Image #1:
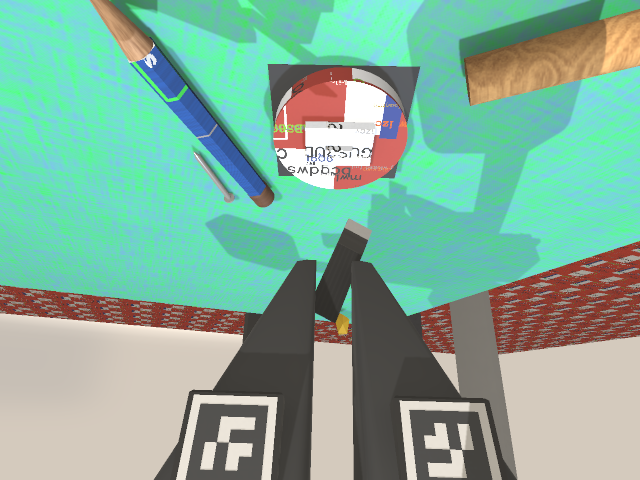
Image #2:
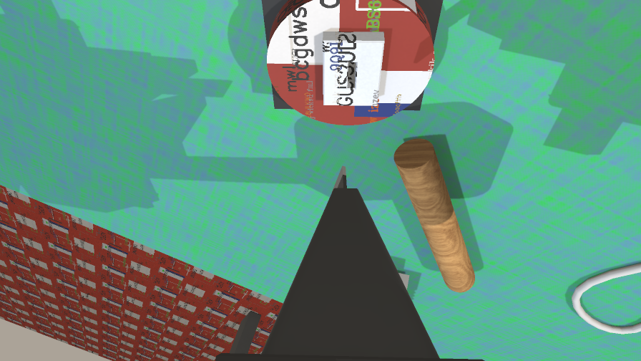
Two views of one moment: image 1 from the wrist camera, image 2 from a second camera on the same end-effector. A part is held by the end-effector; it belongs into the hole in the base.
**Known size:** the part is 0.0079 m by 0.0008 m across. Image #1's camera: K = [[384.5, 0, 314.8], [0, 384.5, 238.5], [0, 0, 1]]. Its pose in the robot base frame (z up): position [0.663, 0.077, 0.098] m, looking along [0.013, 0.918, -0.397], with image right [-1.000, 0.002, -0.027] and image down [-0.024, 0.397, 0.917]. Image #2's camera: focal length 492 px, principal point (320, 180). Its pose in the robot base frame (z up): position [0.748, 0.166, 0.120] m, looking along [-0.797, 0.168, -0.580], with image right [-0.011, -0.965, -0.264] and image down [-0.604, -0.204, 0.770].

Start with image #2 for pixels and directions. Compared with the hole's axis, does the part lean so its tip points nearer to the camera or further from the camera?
Further

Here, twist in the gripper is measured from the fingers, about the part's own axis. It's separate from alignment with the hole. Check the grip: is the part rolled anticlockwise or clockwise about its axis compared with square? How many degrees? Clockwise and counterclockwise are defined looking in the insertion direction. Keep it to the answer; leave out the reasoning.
Clockwise, 18°

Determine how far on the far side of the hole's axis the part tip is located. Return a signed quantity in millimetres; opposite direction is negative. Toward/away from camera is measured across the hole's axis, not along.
6.1

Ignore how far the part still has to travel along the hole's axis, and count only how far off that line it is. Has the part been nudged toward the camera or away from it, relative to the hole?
Away from it

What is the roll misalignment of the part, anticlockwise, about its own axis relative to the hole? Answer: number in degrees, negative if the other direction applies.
-18
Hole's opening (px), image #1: (338, 148)
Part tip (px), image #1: (359, 225)
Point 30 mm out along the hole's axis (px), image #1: (339, 215)
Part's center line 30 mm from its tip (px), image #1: (324, 308)
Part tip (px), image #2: (338, 179)
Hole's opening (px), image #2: (351, 76)
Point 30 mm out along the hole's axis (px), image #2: (353, 160)
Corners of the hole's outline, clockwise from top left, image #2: (348, 62), (356, 62), (355, 88), (347, 88)
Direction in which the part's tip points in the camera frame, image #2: [0.01, -0.54, 0.84]
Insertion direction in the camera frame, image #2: [0.03, -0.80, 0.60]
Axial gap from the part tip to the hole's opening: 30.9 mm
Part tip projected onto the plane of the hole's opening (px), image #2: (339, 92)
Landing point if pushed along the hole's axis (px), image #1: (356, 156)

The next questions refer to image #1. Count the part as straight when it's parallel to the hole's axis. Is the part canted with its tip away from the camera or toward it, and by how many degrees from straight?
Tip away from the camera, 3°

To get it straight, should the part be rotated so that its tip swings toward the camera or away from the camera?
Toward the camera

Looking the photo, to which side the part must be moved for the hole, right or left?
Left
